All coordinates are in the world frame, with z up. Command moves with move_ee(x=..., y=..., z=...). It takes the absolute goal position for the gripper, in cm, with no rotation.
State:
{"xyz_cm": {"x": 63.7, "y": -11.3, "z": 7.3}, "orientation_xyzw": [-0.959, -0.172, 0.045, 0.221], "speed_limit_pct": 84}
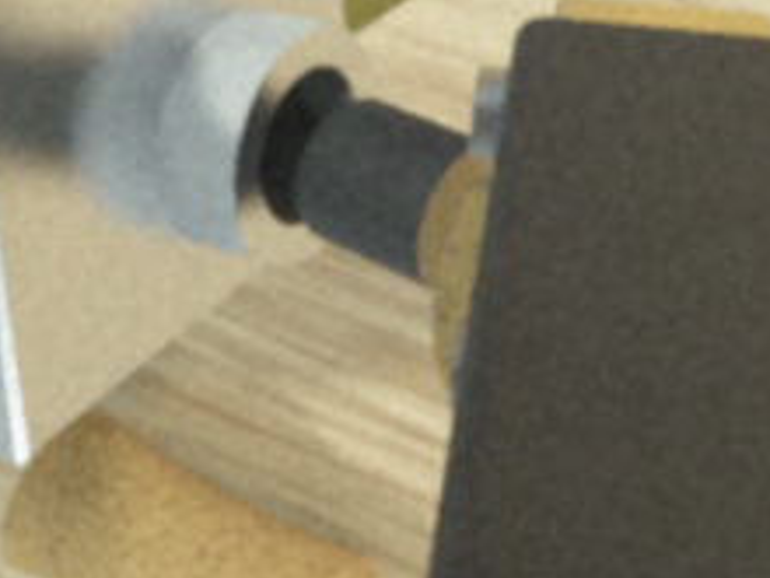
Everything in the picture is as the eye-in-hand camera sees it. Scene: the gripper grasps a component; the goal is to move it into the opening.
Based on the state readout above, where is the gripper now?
{"x": 63.7, "y": -11.3, "z": 7.3}
